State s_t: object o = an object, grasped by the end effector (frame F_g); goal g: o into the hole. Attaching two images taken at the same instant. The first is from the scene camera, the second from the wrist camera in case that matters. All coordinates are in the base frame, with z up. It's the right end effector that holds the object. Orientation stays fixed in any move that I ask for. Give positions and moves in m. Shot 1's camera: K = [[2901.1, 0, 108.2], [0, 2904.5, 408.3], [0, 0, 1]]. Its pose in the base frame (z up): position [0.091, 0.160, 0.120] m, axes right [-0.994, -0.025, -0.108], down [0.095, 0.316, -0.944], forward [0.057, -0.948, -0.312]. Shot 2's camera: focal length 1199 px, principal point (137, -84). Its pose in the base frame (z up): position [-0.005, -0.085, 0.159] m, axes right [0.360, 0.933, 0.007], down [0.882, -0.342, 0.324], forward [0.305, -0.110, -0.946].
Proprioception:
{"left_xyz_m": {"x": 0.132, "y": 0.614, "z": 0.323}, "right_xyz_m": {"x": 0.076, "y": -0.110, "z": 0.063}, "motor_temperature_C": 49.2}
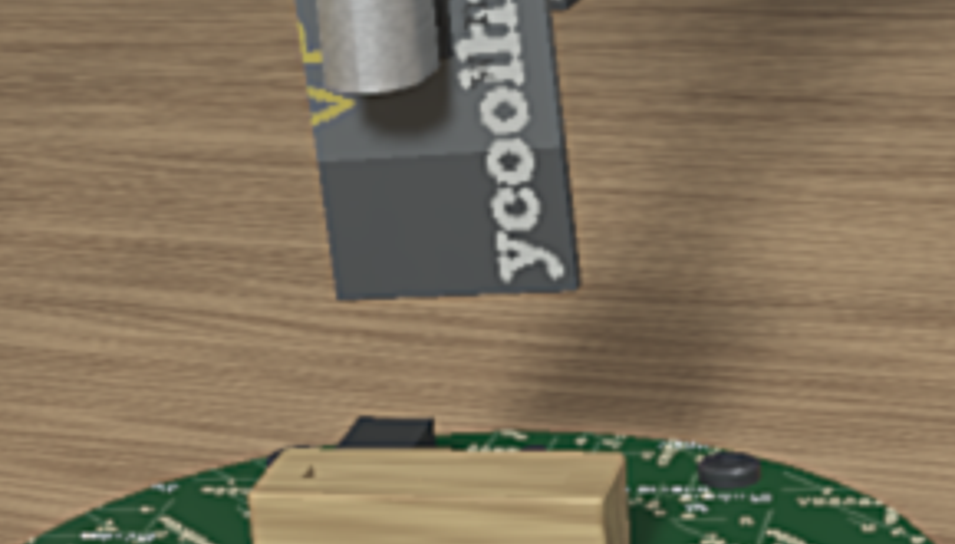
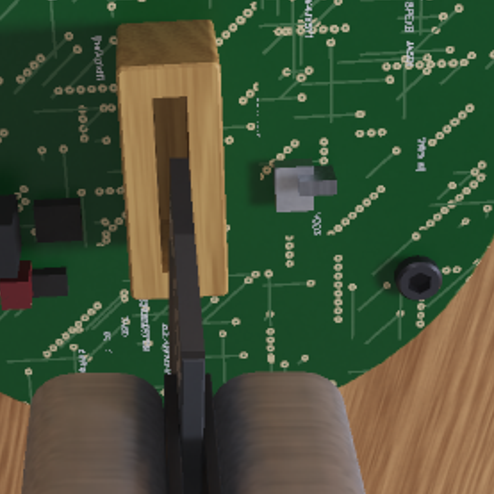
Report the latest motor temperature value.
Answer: 49.2 C
